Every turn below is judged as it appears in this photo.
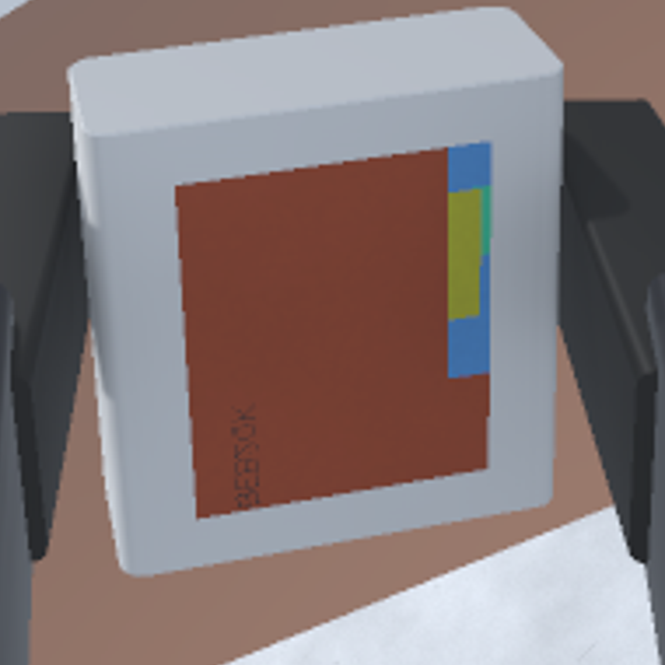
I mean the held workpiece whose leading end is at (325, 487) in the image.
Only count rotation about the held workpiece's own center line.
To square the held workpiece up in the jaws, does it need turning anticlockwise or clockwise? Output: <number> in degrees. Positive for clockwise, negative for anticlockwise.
13
